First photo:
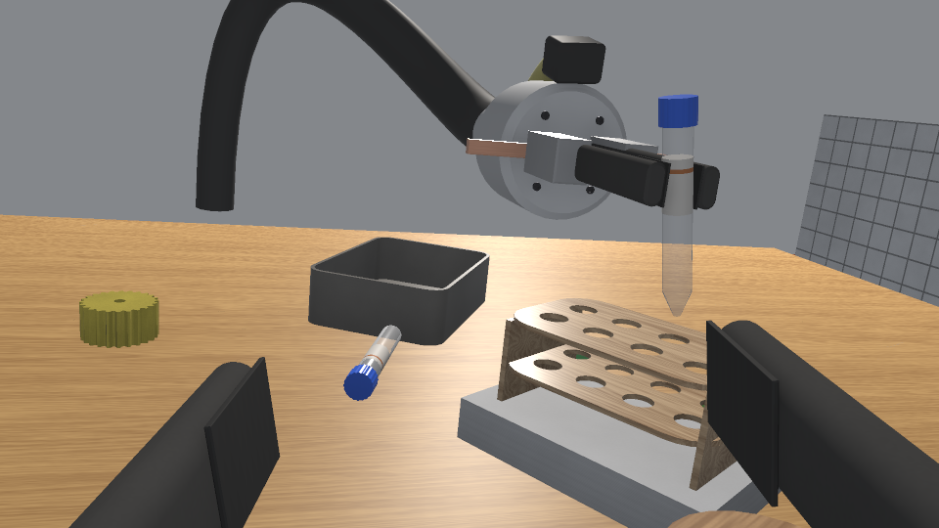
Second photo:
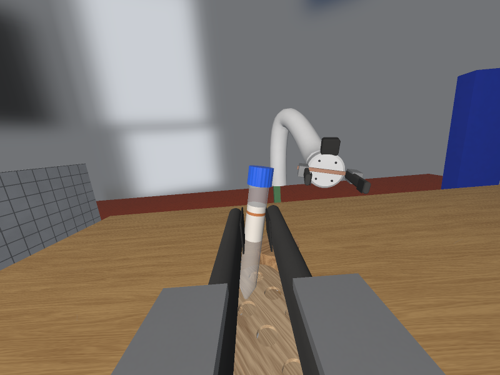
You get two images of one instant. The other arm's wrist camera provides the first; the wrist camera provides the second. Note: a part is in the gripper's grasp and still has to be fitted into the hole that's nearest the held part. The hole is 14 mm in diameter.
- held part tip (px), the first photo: (676, 315)
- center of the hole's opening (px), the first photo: (673, 338)
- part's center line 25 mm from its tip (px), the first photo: (677, 262)
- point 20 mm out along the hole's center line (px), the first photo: (681, 296)
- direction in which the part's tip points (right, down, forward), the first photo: [0.08, 0.95, 0.30]
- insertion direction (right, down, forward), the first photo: [-0.10, 0.97, 0.23]
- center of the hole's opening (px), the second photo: (247, 308)
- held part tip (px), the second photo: (246, 297)
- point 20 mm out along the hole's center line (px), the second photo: (244, 286)
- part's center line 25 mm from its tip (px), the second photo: (249, 267)
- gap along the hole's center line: 11.0 mm
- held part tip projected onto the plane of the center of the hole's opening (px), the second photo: (247, 309)
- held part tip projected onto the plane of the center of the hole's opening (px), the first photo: (672, 338)
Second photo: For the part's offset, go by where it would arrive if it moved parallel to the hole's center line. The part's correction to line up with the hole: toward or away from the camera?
Away
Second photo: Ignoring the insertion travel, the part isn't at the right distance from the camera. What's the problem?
It's too close to the camera.
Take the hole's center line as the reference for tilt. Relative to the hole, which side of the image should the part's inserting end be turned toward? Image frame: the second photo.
Right
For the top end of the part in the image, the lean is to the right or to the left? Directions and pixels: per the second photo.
right
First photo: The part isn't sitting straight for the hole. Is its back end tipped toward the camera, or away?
Toward
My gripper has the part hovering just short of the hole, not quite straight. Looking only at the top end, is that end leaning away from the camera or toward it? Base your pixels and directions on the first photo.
Toward the camera.
